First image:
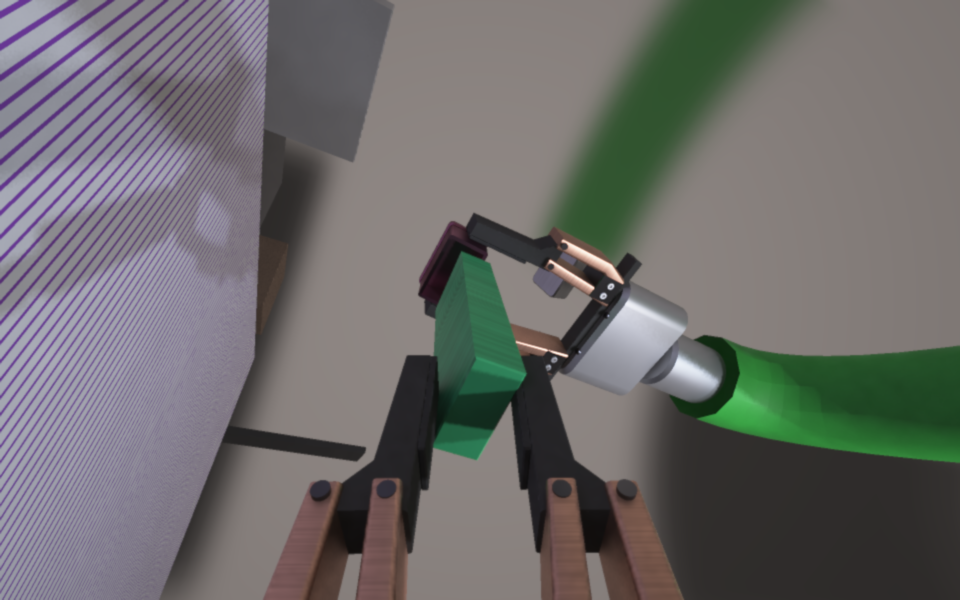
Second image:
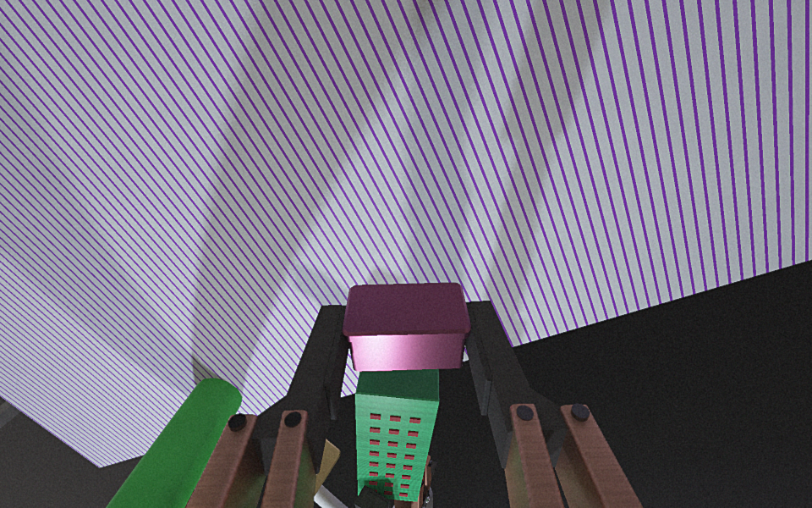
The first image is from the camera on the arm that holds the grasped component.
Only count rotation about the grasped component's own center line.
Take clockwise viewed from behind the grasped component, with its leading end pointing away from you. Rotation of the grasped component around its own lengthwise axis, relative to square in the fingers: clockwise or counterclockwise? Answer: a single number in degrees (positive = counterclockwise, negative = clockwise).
-24
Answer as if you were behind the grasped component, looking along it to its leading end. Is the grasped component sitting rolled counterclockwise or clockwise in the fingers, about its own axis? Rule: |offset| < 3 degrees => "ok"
Clockwise
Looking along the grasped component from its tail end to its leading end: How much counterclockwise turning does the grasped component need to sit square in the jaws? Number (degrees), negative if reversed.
24
